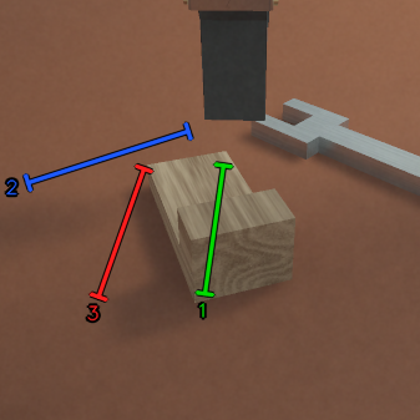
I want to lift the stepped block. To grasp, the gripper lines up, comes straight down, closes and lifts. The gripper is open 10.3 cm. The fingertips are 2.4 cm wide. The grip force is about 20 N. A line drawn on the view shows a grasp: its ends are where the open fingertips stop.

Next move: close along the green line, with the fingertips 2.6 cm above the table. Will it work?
Yes.
